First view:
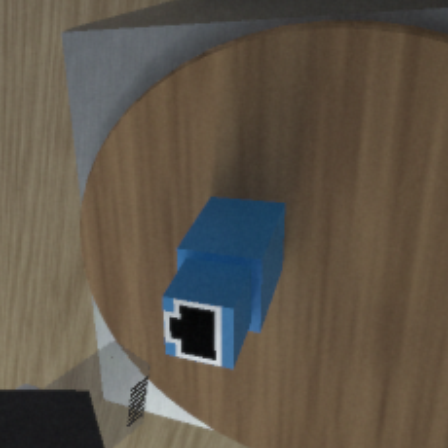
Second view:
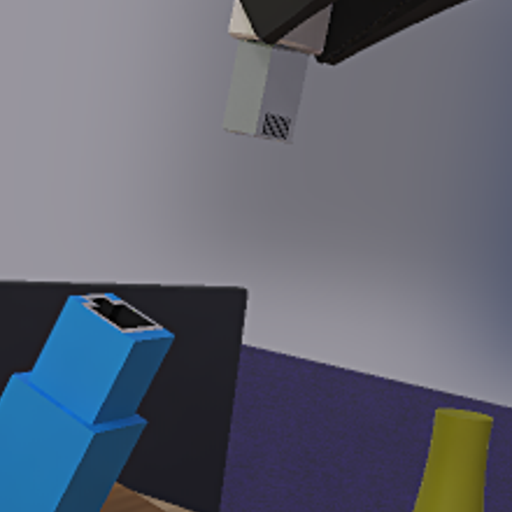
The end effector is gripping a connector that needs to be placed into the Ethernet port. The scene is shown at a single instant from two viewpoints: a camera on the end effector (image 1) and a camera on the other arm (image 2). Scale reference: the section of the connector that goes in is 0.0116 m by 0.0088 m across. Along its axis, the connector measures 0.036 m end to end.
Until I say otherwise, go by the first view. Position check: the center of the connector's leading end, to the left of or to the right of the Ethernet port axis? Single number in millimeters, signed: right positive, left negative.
-6.1
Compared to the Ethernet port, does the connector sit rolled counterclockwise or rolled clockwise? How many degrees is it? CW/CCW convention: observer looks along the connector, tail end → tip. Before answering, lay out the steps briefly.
Across its tip, its midline runs from (106, 364) to (153, 398)
Matched to the Ethernet port, that would run from (106, 368) to (153, 394)
So it's rolled about 9° clockwise
Answer: 9° clockwise
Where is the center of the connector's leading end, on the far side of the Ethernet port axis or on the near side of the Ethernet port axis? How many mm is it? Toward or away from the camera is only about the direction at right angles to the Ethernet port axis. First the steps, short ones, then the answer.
The first view: tip at (129, 380), Ethernet port at (197, 332)
The second view: tip at (257, 137), Ethernet port at (123, 316)
Let g be the gap along the axis, d the offset away from the first view's camera, and s the offset to the right in the first view
s ≈ -6.1 mm
In the first view it looks 10.7 mm out along the axis: 0.64 g + 0.77 d + 0.03 s = 10.7
In the second view it looks 36.5 mm out along the axis: 0.96 g - 0.19 d - 0.2 s = 36.5
Solving: g = 34.0 mm, d = -14.1 mm
Answer: 14.1 mm to the near side
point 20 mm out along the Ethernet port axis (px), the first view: (165, 399)
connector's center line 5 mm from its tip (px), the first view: (106, 398)
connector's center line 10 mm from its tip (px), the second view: (269, 76)
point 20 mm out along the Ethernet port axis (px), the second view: (178, 209)
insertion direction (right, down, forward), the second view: [-0.45, 0.83, 0.32]
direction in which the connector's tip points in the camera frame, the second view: [-0.19, 0.97, 0.17]
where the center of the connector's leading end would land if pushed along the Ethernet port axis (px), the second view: (165, 312)
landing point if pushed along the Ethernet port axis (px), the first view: (195, 265)
